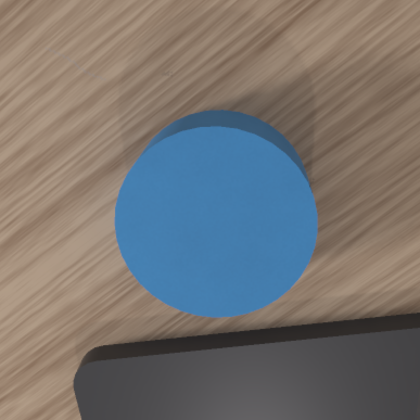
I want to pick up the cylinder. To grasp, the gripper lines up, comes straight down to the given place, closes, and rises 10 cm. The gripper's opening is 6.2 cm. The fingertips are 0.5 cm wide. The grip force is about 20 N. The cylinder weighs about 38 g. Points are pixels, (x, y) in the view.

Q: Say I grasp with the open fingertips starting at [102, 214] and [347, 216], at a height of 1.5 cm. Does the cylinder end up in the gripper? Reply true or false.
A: true
